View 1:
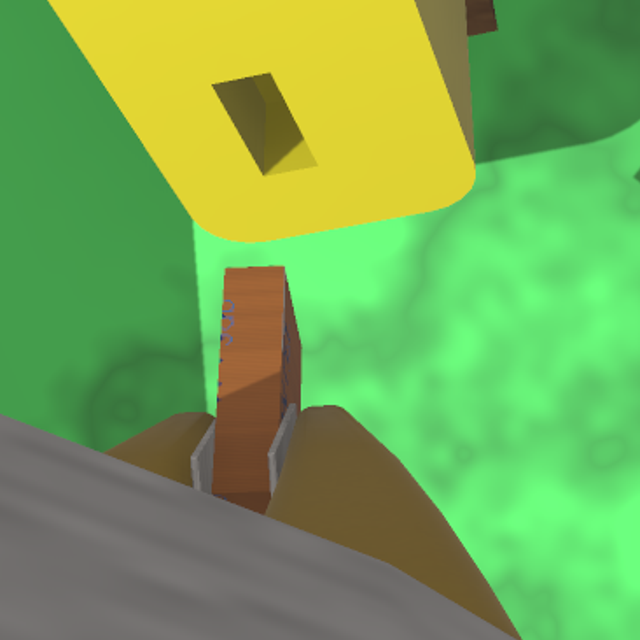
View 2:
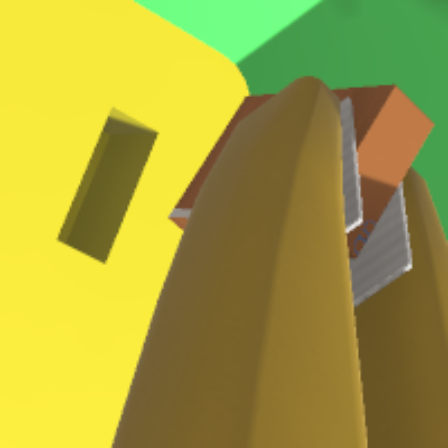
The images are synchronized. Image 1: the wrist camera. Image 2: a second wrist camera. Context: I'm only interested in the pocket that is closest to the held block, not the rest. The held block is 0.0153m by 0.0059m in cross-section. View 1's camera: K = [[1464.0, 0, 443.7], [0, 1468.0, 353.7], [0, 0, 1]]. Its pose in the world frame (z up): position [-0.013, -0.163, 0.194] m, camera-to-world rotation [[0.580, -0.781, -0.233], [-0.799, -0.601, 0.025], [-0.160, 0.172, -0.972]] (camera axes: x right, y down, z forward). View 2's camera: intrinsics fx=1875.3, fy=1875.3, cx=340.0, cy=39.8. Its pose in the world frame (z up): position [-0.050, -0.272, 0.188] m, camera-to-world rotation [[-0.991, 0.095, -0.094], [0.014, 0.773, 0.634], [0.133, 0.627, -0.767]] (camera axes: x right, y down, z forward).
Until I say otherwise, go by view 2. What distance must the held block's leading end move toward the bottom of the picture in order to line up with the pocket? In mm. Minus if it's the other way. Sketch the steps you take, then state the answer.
Leading end at (226, 173), pocket at (108, 185)
Gap along the axis ≈ 23.3 mm
Pushed straight in, it lands at (111, 175)
Its miss has a component of 9.4 px toward the top of the picture
Scale that way ≈ 9.08 px/mm
Offset = 9.4 / 9.08 = 1.0 mm
So: 1.0
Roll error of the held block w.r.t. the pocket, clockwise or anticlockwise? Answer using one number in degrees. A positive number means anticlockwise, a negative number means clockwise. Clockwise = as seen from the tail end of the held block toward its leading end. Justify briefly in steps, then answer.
Across its leading end, its midline runs from (187, 235) to (264, 113)
Matched to the pocket, that would run from (199, 243) to (253, 105)
So it's rolled about 12° clockwise
So: -12
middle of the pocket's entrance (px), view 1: (266, 126)
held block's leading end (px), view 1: (265, 308)
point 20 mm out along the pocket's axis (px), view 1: (261, 276)
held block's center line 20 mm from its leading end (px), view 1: (257, 485)
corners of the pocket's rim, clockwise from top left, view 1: (211, 84), (270, 72), (318, 166), (263, 176)
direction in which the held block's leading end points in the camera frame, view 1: [-0.03, -0.85, 0.52]
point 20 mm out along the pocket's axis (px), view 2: (205, 184)
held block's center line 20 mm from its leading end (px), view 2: (346, 171)
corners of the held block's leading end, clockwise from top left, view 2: (245, 96), (283, 131), (207, 252), (167, 217)
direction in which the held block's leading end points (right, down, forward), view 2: [-0.60, 0.07, 0.80]
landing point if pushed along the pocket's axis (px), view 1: (270, 132)
